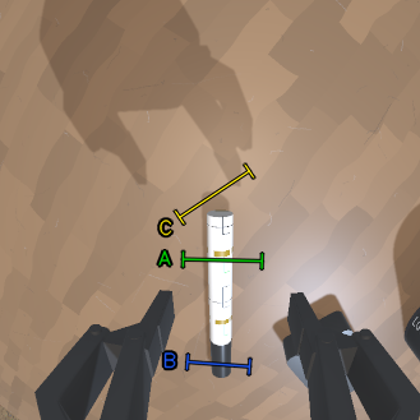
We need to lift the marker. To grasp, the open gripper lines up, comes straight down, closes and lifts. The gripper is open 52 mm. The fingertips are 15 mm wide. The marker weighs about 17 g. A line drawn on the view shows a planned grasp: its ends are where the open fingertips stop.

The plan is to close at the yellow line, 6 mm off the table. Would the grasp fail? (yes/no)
yes
